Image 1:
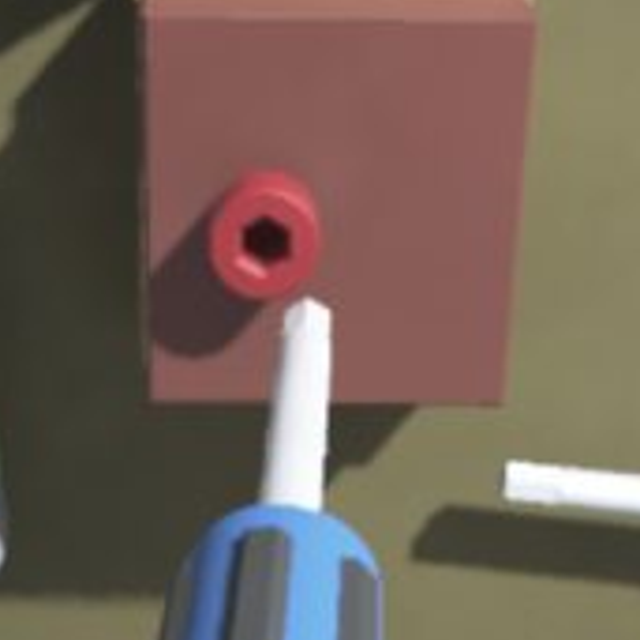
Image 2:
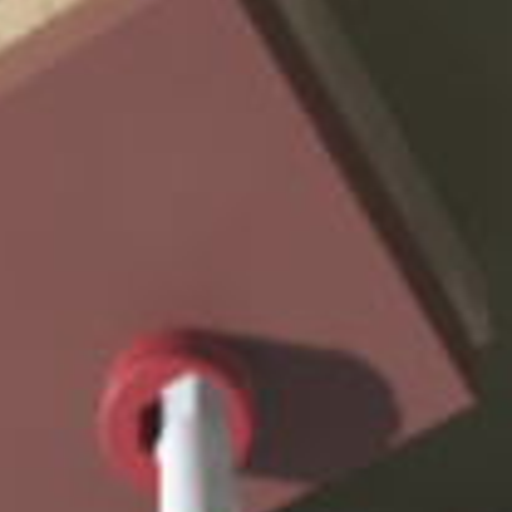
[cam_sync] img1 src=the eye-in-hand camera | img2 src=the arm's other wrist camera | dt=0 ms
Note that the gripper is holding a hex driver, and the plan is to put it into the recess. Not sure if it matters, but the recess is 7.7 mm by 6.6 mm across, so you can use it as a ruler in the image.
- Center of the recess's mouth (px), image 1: (263, 246)
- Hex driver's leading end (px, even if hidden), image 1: (307, 321)
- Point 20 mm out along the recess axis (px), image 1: (265, 291)
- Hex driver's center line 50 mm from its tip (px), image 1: (291, 479)
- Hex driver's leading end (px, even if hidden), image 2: (194, 402)
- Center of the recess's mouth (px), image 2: (176, 430)
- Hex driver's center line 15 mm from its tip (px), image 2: (198, 470)
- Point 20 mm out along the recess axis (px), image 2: (166, 510)
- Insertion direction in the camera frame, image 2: [0.06, -0.52, 0.86]
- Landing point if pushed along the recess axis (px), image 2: (199, 353)
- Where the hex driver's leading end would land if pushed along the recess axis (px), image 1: (304, 291)
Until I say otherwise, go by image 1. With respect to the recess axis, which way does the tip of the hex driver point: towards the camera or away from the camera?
Towards
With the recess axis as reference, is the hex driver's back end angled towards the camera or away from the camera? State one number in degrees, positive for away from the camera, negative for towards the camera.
1.6
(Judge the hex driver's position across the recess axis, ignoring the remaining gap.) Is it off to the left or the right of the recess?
right
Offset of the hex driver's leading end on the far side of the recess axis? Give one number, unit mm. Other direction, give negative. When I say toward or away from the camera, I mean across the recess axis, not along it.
7.1
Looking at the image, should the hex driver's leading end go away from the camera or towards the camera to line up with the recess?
Towards
